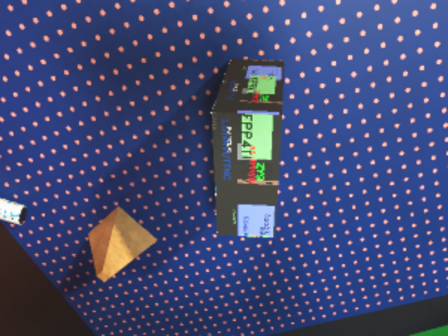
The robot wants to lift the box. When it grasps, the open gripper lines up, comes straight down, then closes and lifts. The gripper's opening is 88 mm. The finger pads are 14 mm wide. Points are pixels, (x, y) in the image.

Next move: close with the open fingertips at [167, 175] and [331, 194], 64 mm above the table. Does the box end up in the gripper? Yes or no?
Yes
